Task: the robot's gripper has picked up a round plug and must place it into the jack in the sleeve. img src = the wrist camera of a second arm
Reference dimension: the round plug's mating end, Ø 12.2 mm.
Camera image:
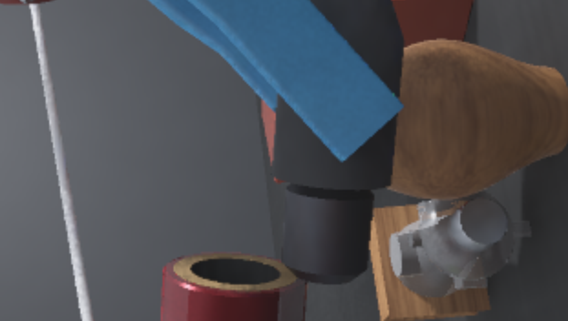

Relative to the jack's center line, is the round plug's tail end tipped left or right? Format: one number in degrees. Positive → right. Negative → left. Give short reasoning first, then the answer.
Tip at (323, 275)
30 mm back along its center line: (340, 62)
If it were straight, that would be at (340, 62)
The difference has a component of 0.0 px right
At about 7.44 px/mm, that's 0.0 / 7.44 = 0.0 mm
Its tail end leans asin(0.0 / 30) = 0° that way
So: 0

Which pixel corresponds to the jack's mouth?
(235, 271)

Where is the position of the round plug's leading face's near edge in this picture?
(324, 284)

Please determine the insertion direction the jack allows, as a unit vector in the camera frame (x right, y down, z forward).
[-0.05, 0.99, 0.16]

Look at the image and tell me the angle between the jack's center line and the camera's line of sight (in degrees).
73 deg

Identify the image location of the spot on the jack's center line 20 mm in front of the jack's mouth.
(244, 131)

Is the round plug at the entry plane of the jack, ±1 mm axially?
yes

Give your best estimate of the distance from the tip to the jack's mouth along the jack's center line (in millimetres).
0.1 mm

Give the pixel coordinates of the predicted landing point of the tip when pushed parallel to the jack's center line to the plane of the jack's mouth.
(322, 276)

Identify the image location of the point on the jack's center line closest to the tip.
(235, 270)
